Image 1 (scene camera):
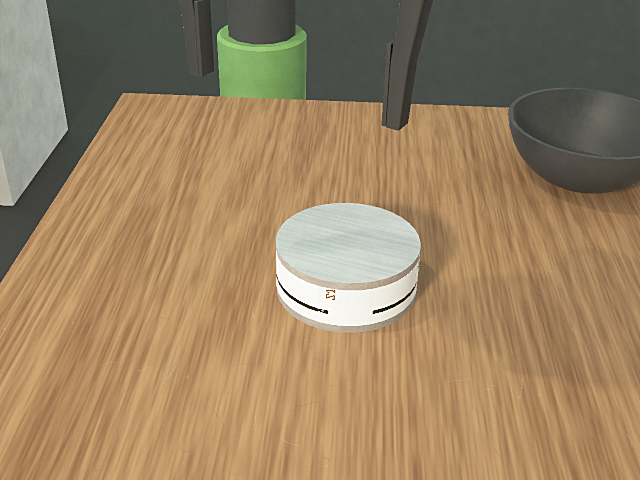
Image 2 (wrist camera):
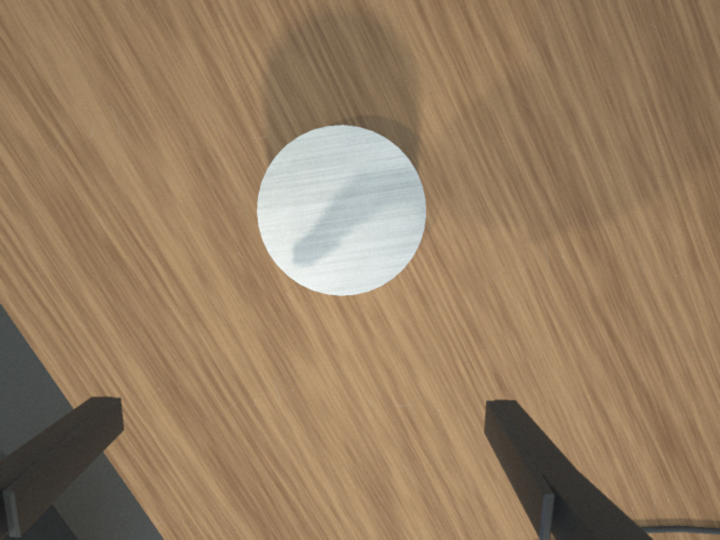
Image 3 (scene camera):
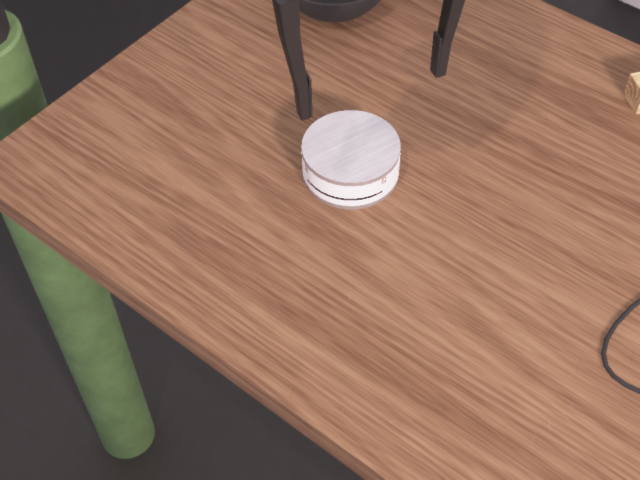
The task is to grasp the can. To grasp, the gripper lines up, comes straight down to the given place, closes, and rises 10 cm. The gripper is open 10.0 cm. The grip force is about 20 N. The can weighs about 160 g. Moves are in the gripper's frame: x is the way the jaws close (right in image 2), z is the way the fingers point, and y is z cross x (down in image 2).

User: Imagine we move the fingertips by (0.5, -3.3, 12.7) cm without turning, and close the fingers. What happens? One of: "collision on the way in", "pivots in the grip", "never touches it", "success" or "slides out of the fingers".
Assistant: success
